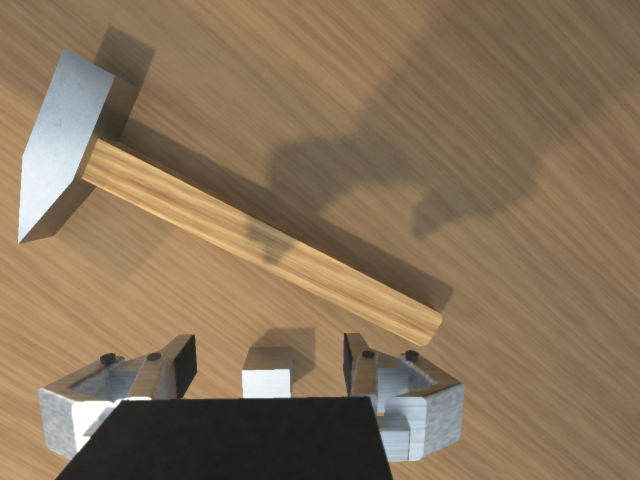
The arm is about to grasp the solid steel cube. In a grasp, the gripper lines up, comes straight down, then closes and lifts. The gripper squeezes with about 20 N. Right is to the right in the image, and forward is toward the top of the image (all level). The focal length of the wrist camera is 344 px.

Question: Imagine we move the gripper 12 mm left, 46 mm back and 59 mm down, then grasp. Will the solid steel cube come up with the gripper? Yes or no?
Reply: Yes

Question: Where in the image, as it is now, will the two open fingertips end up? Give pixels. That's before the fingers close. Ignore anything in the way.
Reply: (211, 375) and (312, 373)

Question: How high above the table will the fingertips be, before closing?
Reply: 14 mm

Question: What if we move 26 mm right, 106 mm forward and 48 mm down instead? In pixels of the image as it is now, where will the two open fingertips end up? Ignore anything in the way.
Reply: (266, 104) and (387, 106)

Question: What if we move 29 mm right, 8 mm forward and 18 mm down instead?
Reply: (271, 315) and (401, 314)
